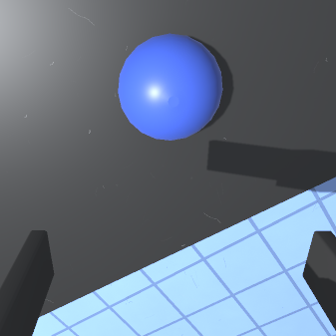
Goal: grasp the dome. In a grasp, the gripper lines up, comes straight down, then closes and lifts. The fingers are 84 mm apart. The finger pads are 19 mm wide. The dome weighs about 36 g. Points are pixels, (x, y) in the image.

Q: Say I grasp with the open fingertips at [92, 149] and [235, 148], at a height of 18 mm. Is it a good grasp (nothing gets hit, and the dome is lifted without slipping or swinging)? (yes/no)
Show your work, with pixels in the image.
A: Way in: clear.
The fingers overlap it by 3 mm from their tips.
They only catch its edge, so the first finger pushes it aside.
Answer: no
